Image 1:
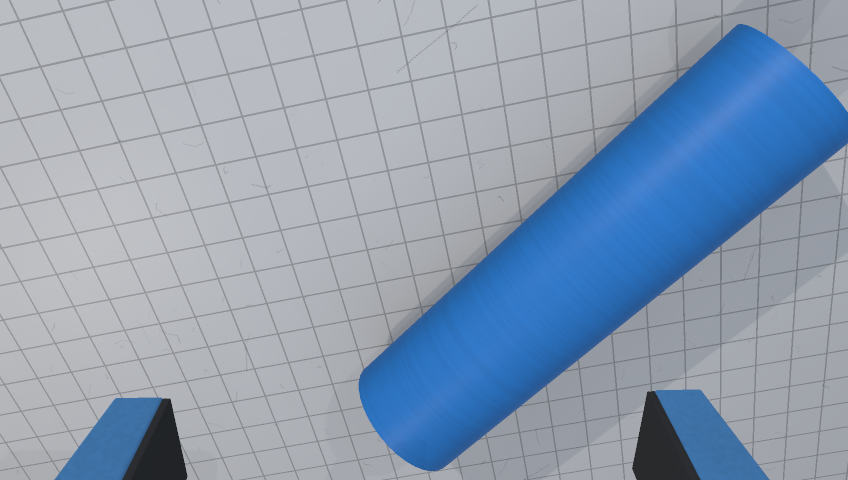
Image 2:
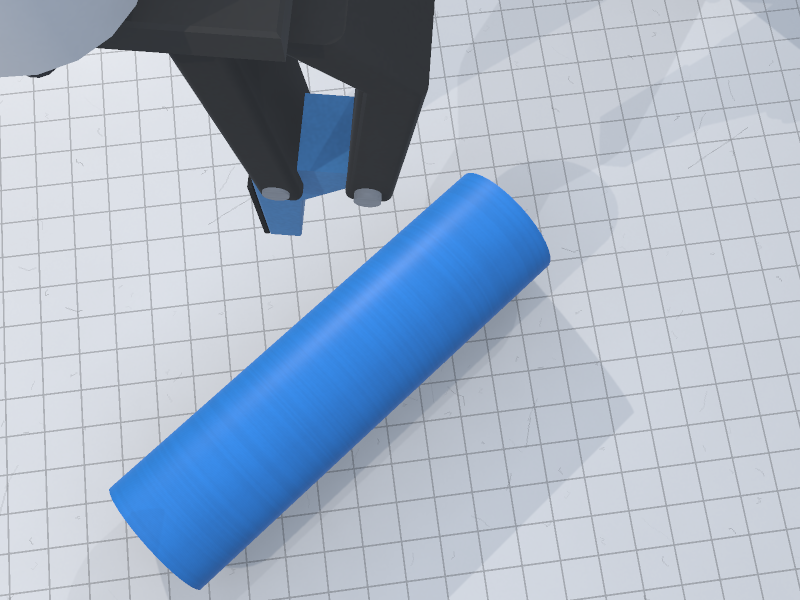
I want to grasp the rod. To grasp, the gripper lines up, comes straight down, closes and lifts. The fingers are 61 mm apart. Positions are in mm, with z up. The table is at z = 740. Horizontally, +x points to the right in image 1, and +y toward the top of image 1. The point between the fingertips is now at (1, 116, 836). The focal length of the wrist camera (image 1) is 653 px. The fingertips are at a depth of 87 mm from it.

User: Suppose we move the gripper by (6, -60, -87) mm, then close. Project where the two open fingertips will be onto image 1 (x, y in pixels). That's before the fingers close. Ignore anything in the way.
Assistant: (327, 378) and (535, 375)

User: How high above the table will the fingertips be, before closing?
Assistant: 9 mm

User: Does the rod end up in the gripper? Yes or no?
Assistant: No

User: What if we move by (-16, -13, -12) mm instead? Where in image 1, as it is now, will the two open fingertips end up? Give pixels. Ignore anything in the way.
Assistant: (112, 445) and (499, 438)

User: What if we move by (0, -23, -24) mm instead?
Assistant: (241, 438) and (579, 433)
